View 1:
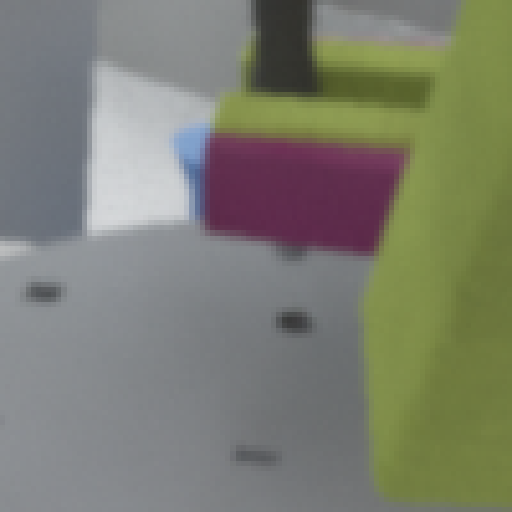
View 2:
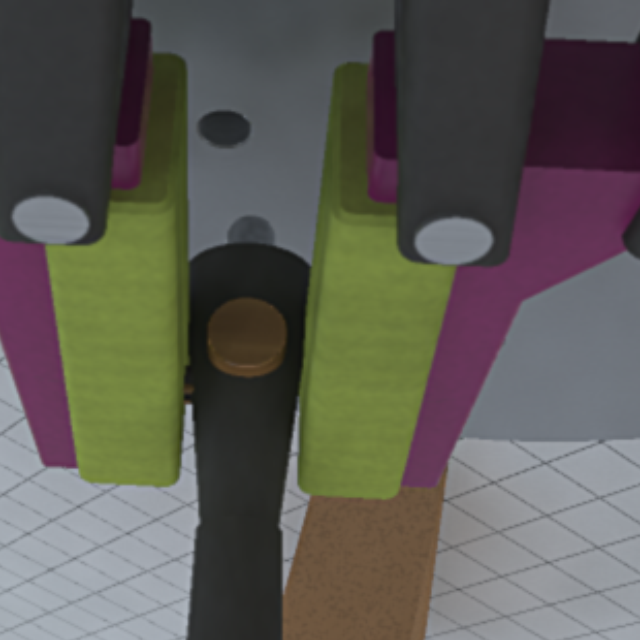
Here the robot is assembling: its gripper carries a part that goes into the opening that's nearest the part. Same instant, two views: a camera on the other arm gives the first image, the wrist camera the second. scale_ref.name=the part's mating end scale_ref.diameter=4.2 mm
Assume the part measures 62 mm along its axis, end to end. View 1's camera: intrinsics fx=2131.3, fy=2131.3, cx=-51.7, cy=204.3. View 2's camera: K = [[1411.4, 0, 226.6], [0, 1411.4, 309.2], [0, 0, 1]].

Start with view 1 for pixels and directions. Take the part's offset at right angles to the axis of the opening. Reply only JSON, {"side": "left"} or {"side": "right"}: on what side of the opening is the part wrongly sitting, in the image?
{"side": "left"}
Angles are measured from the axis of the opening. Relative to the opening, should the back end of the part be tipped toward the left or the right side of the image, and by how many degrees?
Toward the right side, 4 degrees
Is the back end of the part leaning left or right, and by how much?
Left, 4°
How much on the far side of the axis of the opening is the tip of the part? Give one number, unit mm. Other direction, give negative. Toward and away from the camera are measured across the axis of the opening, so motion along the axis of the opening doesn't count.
-2.8
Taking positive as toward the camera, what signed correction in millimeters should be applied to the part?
-2.8 mm
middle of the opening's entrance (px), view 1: [297, 321]
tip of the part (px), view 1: [291, 254]
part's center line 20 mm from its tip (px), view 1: [285, 94]
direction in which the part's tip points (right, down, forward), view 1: [0.10, 0.90, 0.43]
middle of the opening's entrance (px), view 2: [224, 129]
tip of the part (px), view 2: [251, 226]
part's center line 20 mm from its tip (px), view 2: [242, 435]
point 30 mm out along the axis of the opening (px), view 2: [204, 417]
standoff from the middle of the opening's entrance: 10.3 mm
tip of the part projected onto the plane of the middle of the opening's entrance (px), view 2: [256, 136]
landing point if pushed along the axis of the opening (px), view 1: [287, 332]
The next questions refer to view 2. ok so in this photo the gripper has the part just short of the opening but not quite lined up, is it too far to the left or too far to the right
too far to the right
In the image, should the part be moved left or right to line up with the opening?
Left
